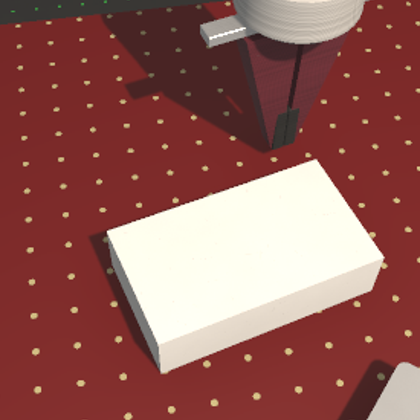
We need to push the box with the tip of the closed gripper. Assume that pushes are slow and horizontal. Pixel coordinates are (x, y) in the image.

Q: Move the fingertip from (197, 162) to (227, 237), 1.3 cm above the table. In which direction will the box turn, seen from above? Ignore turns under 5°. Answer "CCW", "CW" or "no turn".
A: no turn
